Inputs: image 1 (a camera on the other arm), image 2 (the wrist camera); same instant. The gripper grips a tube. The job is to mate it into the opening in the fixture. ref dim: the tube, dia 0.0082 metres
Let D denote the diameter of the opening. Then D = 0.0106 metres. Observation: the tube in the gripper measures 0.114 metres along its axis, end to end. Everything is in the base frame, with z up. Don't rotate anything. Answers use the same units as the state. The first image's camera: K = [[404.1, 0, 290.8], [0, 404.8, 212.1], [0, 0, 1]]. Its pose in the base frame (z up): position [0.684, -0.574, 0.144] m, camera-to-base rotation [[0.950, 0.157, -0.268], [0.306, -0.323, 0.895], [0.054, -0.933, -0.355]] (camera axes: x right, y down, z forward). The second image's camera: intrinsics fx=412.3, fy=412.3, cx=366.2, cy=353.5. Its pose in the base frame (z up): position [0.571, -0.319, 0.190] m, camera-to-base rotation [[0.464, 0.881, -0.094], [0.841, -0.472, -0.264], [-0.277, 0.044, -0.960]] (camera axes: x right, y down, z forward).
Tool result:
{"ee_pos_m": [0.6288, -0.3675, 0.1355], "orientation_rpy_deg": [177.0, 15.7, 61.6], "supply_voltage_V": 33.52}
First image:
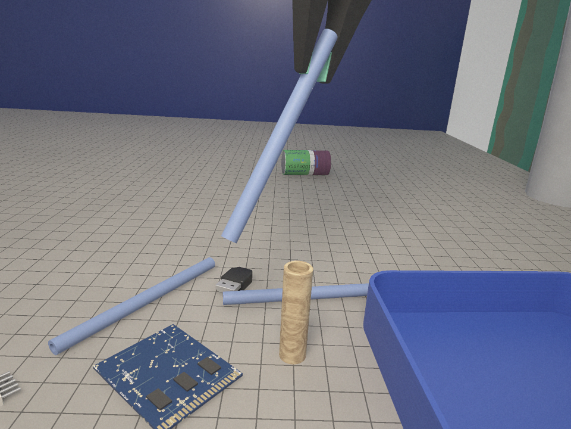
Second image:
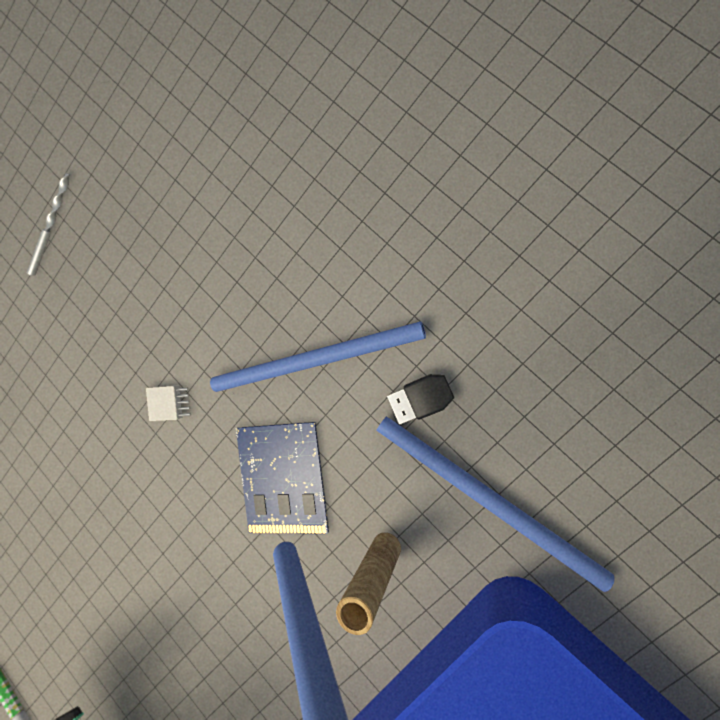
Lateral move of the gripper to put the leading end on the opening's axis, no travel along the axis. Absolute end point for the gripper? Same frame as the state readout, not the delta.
[0.6623, -0.3609, 0.1355]
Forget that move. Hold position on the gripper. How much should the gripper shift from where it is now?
[0.0000, 0.0000, 0.0000]
